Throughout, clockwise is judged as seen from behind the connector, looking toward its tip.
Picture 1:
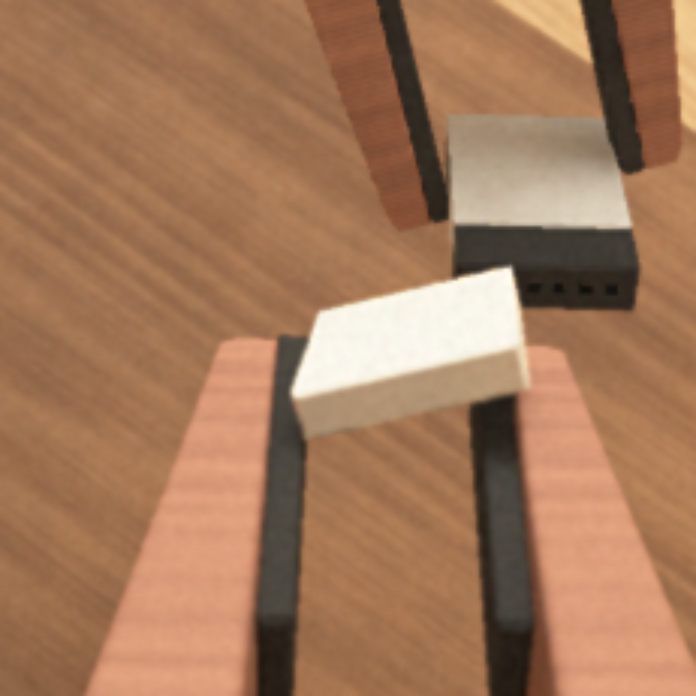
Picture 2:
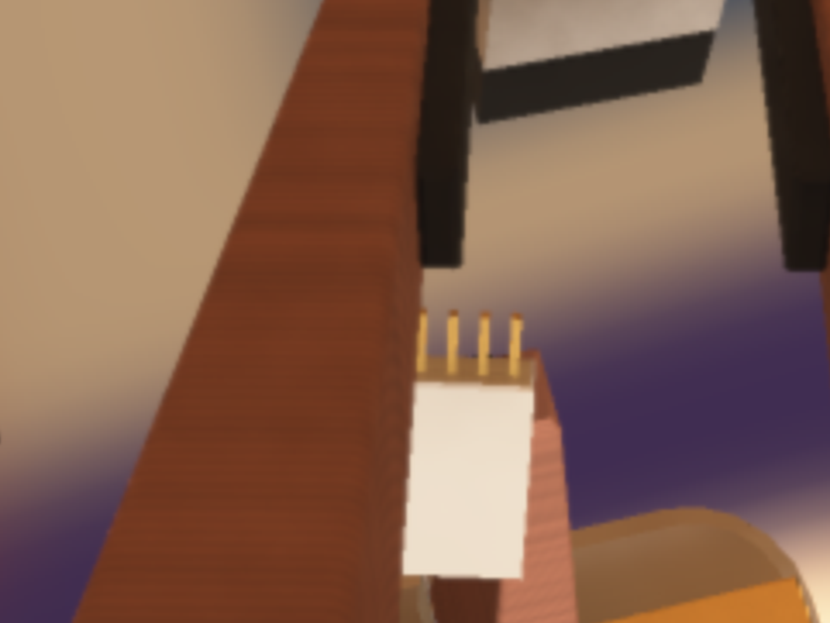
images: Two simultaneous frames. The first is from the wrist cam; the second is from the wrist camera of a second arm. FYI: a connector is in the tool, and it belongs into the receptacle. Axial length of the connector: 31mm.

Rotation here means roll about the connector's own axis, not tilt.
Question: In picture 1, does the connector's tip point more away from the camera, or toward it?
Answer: away

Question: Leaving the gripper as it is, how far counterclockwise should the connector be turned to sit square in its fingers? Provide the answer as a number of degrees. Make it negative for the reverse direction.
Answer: -16
